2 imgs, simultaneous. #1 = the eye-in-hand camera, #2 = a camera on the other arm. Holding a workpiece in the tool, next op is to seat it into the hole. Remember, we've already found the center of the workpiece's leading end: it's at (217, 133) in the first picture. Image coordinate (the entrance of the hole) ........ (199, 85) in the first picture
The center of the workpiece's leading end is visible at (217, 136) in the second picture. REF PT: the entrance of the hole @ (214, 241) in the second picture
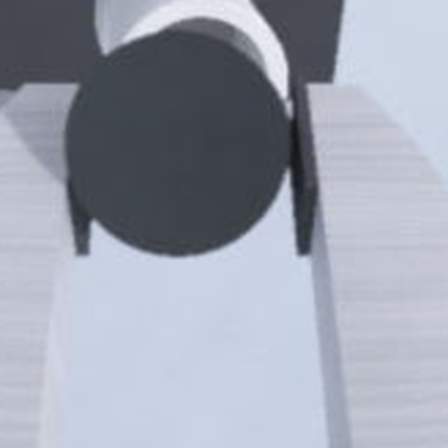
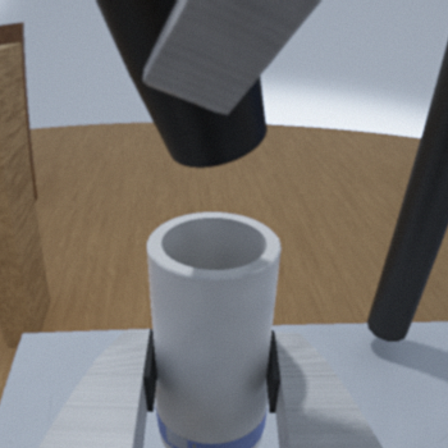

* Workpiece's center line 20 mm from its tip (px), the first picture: (201, 137)
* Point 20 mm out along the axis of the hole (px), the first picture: (212, 119)
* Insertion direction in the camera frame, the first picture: [-0.19, -0.32, 0.93]
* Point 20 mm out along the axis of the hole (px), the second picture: (216, 166)
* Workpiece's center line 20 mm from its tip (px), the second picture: (193, 59)
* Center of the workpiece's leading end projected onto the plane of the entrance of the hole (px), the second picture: (214, 241)
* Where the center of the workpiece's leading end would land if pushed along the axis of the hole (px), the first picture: (199, 85)
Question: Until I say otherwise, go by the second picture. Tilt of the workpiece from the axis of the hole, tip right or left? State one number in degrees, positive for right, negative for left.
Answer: 16
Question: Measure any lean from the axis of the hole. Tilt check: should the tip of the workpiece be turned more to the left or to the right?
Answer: left
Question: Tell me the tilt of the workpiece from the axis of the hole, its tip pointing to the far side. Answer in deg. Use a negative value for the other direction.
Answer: 16
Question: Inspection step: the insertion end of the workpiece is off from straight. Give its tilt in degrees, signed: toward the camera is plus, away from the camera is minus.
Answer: -16°
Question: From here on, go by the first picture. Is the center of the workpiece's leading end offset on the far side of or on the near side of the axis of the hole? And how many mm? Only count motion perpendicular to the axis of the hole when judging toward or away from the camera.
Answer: 0.0 mm
